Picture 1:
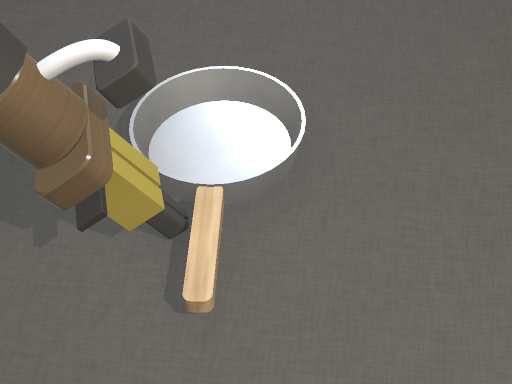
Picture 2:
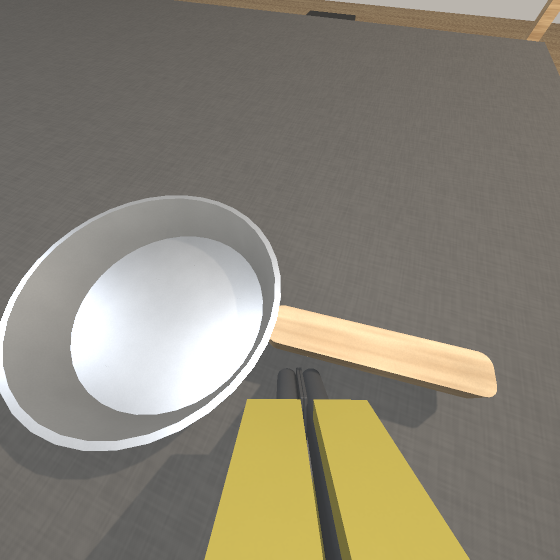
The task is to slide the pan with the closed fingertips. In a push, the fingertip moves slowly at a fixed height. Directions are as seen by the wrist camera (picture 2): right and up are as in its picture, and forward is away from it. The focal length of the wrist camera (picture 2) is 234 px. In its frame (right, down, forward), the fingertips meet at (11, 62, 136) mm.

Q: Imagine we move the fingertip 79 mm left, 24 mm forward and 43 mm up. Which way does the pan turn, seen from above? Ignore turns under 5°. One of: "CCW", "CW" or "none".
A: none
